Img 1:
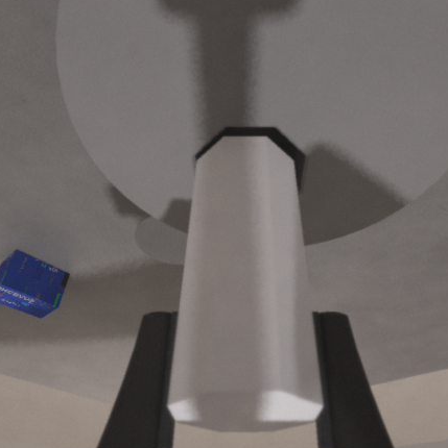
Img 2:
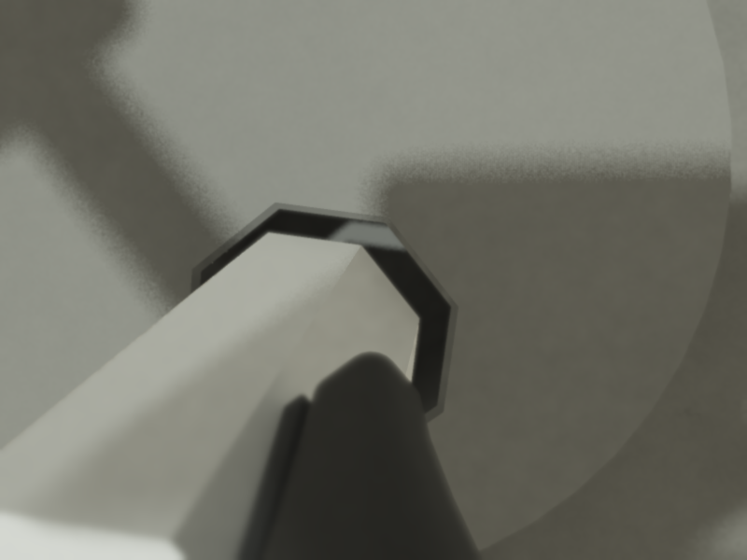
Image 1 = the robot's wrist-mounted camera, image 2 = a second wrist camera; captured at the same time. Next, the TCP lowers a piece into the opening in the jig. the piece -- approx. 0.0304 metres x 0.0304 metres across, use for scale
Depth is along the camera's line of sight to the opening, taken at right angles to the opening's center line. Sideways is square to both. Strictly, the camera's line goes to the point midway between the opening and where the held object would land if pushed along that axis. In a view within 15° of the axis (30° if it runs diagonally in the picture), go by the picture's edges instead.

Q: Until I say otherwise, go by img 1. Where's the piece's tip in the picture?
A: (245, 176)

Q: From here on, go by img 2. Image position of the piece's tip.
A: (304, 346)

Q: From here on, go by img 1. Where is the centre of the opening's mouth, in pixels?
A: (250, 175)

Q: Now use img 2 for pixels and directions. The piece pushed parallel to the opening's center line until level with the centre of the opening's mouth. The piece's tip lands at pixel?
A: (306, 343)

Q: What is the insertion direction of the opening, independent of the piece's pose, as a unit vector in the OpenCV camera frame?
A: [0.12, -0.24, 0.96]

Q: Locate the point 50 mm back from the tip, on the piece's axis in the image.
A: (187, 534)

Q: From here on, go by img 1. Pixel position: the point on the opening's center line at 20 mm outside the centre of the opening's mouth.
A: (250, 219)

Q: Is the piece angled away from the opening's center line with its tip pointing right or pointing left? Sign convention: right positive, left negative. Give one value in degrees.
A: 0

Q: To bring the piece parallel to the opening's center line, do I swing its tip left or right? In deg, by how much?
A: 0°

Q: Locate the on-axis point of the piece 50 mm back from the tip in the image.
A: (245, 310)

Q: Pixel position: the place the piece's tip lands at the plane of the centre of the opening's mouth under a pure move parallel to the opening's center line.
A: (245, 173)

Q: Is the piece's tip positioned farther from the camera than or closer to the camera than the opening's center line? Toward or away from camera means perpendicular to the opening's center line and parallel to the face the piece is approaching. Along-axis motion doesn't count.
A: Closer

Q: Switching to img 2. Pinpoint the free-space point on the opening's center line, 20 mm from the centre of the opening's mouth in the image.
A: (287, 393)

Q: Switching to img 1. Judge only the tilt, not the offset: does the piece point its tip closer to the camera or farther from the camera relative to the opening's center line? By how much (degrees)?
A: 0°

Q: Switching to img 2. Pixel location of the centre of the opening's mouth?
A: (318, 340)

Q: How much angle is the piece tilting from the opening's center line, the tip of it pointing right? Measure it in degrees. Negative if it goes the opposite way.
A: 0
